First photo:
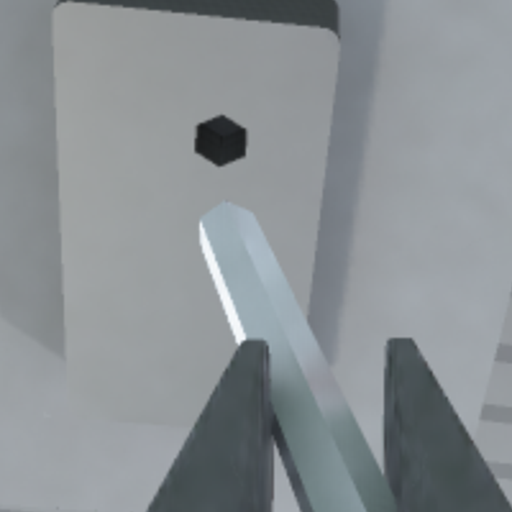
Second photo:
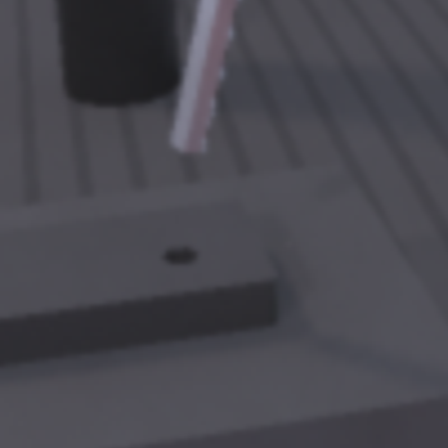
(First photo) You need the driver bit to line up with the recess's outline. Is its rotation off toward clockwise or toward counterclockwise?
It's off toward counterclockwise.
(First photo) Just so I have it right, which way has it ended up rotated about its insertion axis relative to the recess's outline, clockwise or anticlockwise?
Anticlockwise
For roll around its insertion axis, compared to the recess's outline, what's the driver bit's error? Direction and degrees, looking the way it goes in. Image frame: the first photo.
Counterclockwise 7°
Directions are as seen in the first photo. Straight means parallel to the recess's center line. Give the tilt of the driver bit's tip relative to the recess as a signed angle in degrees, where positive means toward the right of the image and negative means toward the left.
-11°
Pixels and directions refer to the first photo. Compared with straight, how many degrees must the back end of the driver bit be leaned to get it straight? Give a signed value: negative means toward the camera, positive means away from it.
+12°
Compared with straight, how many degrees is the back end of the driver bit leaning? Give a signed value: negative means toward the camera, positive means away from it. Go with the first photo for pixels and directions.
-12°
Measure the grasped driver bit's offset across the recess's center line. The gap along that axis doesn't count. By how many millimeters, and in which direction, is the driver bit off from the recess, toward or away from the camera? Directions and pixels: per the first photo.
3.0 mm toward the camera
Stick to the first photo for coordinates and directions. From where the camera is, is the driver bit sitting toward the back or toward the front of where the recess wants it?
front
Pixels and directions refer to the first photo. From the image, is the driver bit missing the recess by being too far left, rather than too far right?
No
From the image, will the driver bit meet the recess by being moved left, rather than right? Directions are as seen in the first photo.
Yes
